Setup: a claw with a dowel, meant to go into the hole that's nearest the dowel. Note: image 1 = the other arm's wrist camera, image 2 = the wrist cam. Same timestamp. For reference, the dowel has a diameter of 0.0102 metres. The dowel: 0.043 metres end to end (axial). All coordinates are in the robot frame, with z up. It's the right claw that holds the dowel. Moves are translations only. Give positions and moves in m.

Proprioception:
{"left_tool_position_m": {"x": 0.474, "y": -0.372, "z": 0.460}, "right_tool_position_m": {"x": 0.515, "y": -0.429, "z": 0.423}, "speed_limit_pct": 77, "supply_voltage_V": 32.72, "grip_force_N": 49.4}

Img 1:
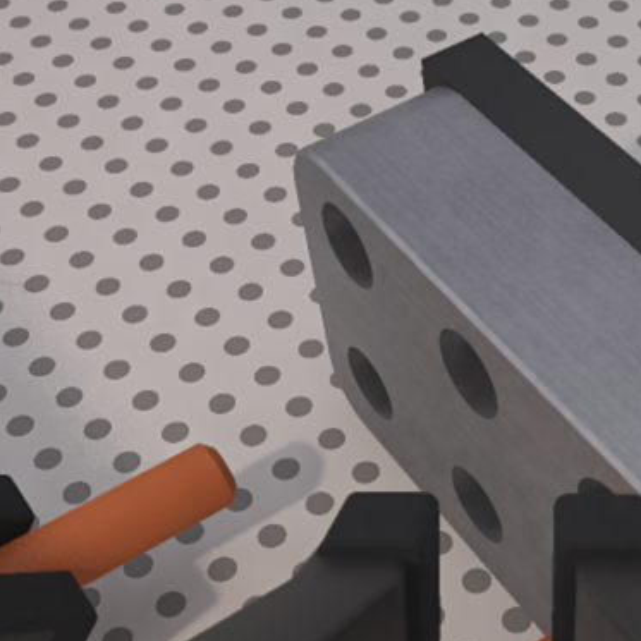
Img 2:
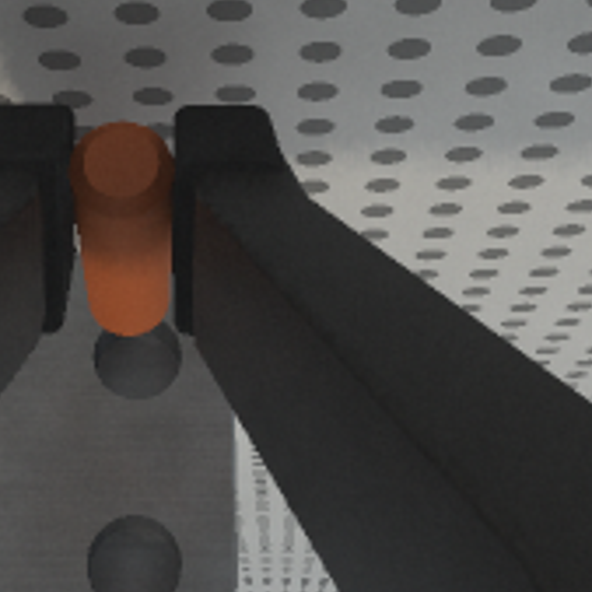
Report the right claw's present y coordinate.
-0.429

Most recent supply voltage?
32.72 V

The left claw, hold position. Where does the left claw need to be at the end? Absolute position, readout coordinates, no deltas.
{"x": 0.474, "y": -0.372, "z": 0.460}
